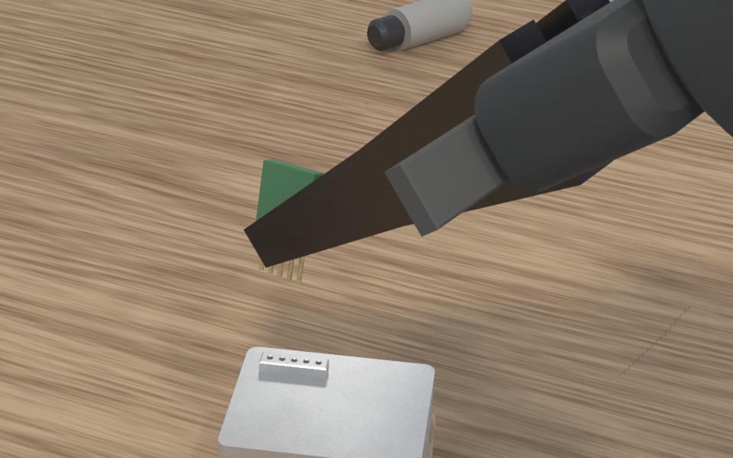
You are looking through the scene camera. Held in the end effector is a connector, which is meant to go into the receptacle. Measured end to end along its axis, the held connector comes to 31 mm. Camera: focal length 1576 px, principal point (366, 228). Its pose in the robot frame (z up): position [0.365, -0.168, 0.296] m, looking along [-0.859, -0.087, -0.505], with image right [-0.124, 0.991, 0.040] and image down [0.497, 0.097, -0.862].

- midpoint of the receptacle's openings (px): (294, 360)
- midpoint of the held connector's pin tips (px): (279, 275)
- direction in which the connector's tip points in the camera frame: [-0.14, 0.97, 0.21]
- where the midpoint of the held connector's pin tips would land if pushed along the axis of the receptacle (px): (278, 358)
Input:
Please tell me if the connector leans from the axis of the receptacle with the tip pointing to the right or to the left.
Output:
left
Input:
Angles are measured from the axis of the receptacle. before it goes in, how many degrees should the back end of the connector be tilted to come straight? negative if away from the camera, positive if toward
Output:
+18°
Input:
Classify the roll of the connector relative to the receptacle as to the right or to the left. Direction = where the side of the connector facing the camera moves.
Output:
left
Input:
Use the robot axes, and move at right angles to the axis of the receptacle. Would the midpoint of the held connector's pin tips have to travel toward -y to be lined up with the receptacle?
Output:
no
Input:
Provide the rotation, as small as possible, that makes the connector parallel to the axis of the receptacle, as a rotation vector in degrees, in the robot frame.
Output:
[3, 19, 0]
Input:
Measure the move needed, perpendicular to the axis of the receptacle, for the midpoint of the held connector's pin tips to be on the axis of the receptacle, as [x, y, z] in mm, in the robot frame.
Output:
[-0.1, 4.5, 0.0]
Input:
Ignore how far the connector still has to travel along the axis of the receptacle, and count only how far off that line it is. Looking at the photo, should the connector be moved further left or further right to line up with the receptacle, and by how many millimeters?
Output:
Further right, 4.5 mm
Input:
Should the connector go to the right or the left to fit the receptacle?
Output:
It should go to the right.
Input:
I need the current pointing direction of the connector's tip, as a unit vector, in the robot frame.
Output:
[0.32, -0.06, -0.95]
